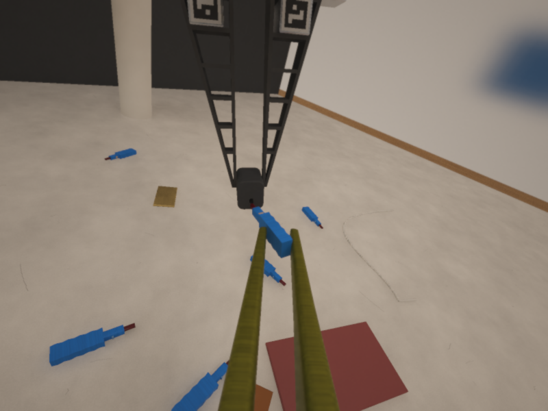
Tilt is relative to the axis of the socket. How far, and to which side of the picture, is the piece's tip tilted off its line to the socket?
17.2° to the left

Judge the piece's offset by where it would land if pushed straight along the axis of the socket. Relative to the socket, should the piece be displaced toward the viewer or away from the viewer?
Toward the viewer

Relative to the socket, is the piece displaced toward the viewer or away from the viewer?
Away from the viewer

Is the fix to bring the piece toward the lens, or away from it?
Toward the lens, 2 mm.
